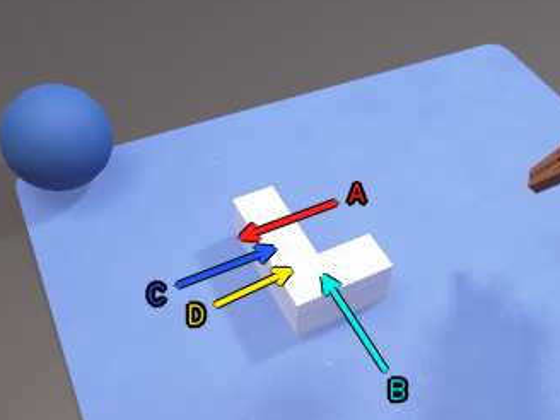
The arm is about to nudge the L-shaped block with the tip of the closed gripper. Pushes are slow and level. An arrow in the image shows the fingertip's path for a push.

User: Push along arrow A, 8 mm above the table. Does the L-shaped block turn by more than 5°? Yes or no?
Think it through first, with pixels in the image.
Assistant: The push goes from (334, 202) to (242, 236).
In the image, it goes mostly left.
The center of mass is at (303, 263). Projected to the push's height, it's at (303, 270).
The push's line passes above the center of mass.
Pushing left, above the center of mass, turns it counterclockwise.
Answer: Yes
